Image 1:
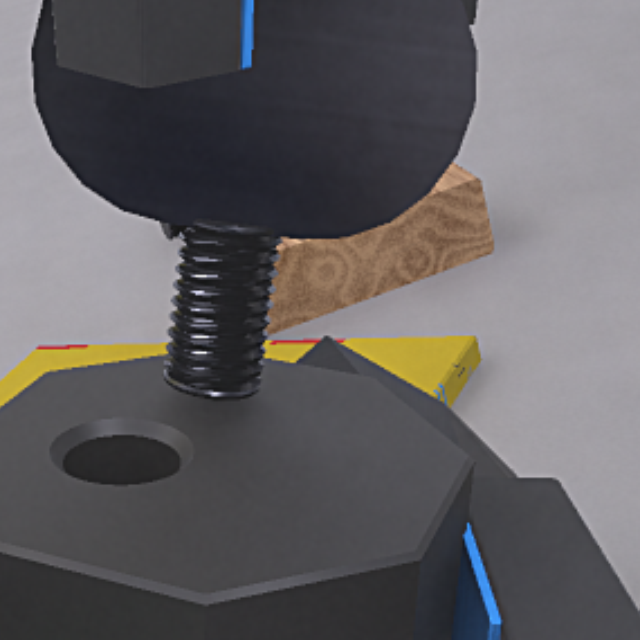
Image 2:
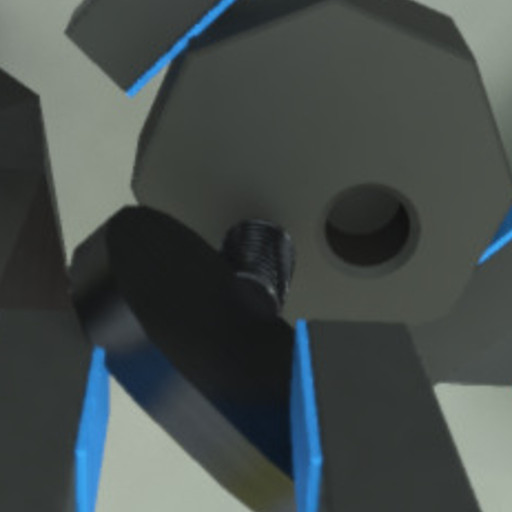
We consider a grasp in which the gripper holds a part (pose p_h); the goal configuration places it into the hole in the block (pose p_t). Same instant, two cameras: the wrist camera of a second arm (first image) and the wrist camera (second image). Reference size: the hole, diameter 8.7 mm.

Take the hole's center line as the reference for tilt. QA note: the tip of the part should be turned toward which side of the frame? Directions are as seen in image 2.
Left

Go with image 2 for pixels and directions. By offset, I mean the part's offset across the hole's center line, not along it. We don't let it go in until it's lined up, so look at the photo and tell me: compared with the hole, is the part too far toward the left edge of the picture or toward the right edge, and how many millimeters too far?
Toward the left edge, 11.3 mm

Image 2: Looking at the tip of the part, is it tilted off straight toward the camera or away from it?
Away

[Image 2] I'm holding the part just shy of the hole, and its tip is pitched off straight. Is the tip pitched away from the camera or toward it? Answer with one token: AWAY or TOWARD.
AWAY

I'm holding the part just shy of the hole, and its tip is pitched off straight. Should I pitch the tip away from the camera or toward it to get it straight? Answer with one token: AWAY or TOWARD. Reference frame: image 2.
TOWARD
